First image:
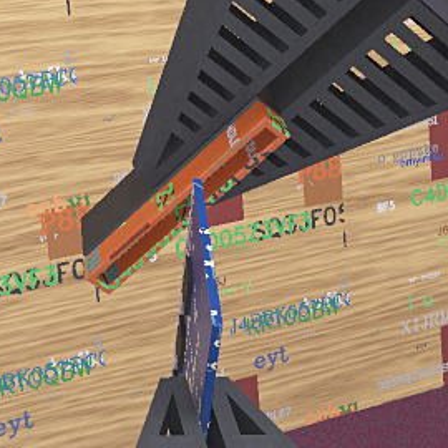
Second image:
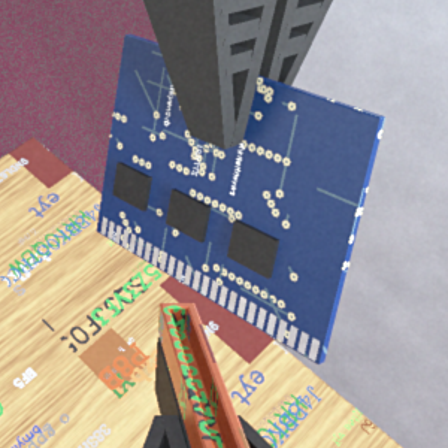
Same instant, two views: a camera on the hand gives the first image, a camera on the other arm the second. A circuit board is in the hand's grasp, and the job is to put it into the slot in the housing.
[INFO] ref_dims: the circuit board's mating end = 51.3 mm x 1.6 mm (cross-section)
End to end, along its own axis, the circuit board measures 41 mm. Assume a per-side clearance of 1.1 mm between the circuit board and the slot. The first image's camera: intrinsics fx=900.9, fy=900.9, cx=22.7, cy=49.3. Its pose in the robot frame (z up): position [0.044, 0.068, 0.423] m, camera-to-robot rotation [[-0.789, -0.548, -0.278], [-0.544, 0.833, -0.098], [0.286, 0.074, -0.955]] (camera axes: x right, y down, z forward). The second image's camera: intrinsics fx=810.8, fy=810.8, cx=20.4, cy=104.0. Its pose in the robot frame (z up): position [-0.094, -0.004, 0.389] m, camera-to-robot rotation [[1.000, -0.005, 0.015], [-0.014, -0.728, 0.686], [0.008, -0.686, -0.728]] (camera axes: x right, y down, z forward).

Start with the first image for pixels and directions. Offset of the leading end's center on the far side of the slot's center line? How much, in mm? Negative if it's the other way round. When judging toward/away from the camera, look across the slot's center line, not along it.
4.4

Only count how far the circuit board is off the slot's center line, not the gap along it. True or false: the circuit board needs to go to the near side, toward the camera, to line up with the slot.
True

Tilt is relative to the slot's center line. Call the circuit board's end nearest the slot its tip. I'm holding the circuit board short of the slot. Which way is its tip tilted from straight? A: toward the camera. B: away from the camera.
B

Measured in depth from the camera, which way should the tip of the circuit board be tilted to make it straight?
Toward the camera

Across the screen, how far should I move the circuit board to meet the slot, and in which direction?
2.6 mm to the right

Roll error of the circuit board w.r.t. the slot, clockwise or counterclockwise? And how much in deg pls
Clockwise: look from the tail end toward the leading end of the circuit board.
38° counterclockwise

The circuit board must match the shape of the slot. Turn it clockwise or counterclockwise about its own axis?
Clockwise

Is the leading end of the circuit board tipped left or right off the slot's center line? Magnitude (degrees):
4° right
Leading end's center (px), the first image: [185, 283]
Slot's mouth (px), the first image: [182, 212]
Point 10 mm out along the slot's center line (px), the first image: [189, 242]
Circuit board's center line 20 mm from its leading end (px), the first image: [192, 353]
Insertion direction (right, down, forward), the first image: [0.02, -0.47, 0.88]
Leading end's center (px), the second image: [195, 289]
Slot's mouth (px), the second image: [206, 386]
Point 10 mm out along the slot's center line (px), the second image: [209, 338]
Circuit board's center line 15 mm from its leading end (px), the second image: [210, 213]
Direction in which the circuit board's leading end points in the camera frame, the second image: [-0.10, 0.95, 0.30]
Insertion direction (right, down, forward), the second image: [0.00, 0.95, 0.30]
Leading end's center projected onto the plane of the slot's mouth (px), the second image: [189, 370]
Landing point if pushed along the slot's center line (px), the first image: [174, 229]

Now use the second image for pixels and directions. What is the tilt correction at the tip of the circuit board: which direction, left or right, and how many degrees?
Right, 6°

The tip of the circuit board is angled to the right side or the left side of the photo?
It is angled to the left side.

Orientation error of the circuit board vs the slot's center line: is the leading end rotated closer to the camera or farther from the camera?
Closer

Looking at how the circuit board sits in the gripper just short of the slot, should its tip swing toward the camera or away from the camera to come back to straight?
Its tip should swing 2° away from the camera.

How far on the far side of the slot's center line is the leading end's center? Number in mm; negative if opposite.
4.1

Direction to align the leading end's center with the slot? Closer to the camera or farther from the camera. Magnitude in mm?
4.1 mm closer
